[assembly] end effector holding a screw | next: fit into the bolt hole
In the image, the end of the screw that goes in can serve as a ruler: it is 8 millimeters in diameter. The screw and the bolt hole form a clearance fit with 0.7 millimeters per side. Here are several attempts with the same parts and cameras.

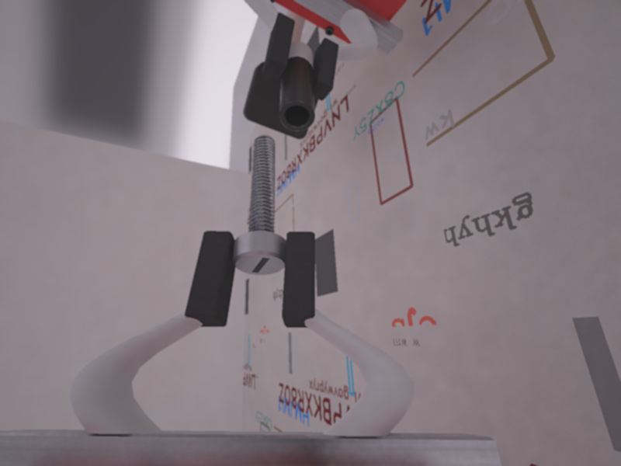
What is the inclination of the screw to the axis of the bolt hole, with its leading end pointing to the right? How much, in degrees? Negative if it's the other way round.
-2
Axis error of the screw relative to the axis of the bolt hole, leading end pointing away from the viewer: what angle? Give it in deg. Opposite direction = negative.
0
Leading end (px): (264, 142)
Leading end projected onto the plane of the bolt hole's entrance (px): (267, 116)

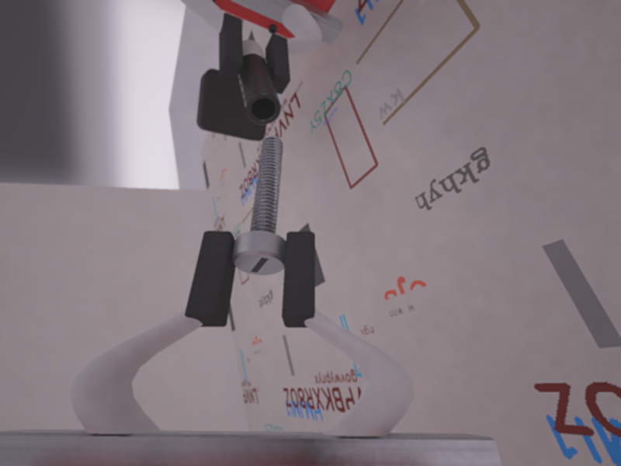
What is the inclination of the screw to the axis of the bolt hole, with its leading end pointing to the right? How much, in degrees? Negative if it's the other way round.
15
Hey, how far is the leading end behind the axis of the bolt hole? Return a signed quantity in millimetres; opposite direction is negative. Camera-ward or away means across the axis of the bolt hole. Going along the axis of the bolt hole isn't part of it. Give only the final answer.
0.6
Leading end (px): (272, 143)
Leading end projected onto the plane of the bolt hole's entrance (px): (264, 111)

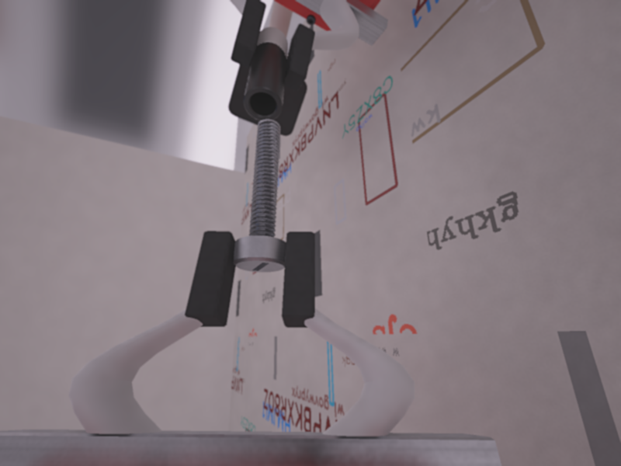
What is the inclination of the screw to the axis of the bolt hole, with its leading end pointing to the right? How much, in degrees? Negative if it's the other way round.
-3
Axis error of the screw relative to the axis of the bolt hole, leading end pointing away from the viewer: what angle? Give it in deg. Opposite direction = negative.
-11
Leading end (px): (269, 126)
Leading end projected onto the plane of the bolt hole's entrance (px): (271, 105)

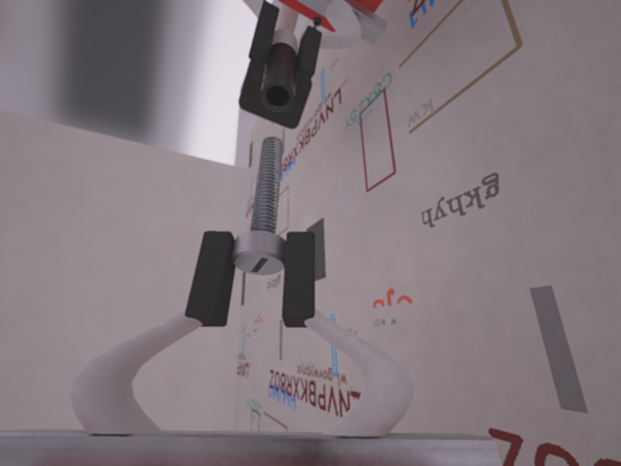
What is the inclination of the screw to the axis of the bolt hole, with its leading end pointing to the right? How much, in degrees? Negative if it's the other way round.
0
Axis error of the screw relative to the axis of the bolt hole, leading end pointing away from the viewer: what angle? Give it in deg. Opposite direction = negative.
0
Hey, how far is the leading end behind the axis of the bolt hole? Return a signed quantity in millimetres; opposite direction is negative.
0.0
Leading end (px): (272, 143)
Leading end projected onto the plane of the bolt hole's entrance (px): (277, 97)

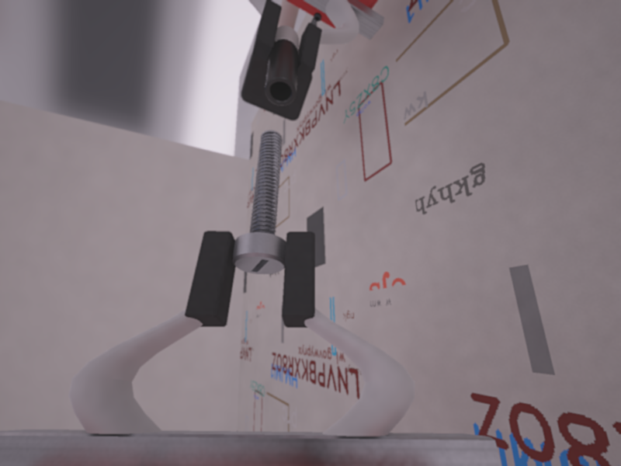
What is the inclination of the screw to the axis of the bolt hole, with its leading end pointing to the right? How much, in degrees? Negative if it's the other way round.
0
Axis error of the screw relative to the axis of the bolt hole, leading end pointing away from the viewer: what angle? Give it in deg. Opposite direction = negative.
-2
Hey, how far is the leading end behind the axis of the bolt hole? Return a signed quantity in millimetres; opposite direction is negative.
-8.0
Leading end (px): (271, 137)
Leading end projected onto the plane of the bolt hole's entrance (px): (278, 74)

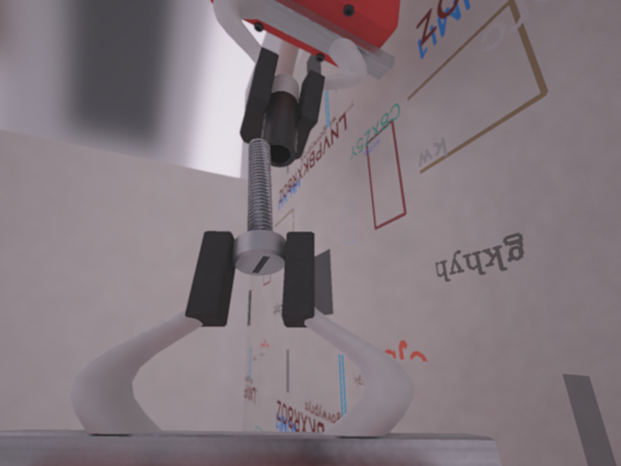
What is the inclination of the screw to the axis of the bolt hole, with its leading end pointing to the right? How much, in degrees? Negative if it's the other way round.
-6
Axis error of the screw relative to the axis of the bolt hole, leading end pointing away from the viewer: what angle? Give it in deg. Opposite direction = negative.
3
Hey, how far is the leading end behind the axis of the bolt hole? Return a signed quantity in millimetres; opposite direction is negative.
-3.4
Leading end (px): (259, 146)
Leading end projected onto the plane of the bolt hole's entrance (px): (259, 145)

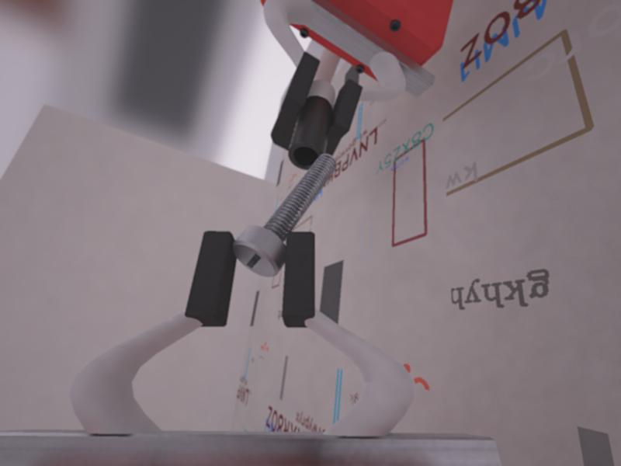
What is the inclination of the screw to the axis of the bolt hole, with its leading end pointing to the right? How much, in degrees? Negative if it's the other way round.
19
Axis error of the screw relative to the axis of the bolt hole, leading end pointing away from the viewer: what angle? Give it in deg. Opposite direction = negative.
2
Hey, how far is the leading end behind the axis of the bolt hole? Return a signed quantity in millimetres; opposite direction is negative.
-3.0
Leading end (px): (327, 162)
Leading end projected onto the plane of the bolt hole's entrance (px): (329, 156)

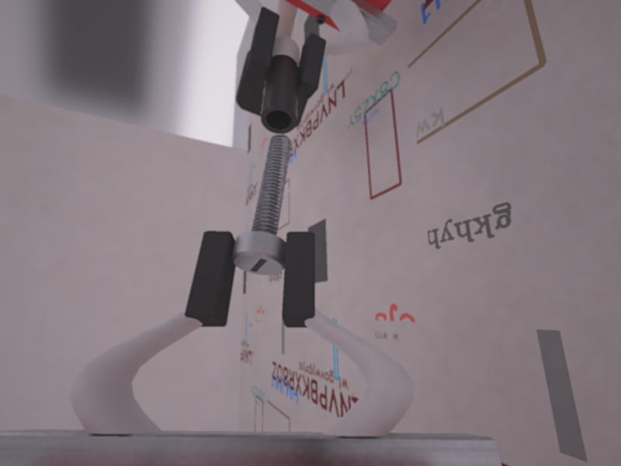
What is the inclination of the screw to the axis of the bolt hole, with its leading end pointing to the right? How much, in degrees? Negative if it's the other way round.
4
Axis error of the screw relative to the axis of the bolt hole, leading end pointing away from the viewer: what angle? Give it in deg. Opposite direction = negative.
3
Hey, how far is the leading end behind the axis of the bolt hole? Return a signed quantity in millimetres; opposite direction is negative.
-2.2
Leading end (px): (280, 141)
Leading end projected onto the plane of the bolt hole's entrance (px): (282, 117)
